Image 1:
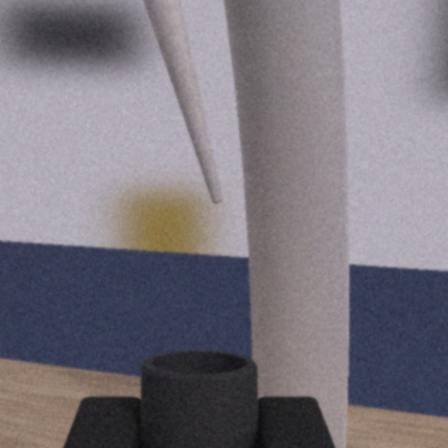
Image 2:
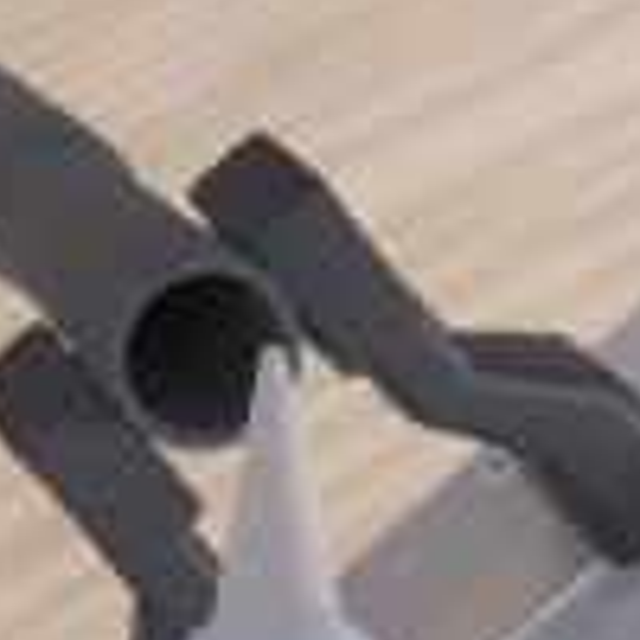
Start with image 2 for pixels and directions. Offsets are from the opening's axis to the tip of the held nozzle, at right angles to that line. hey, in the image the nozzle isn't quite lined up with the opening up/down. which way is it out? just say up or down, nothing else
up
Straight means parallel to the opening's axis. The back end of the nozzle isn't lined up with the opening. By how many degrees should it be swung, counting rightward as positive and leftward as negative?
+14.2°
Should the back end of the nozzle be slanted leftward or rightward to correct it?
It should be slanted rightward.
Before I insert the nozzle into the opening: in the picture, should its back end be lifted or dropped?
Lifted
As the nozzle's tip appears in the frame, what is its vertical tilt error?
Tip tilted up
